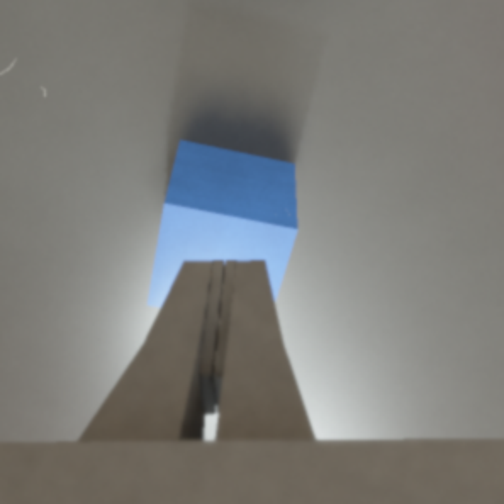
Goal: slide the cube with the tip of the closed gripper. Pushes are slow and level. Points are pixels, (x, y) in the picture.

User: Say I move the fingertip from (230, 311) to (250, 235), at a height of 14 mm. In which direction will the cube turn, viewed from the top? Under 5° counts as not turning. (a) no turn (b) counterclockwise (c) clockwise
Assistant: b
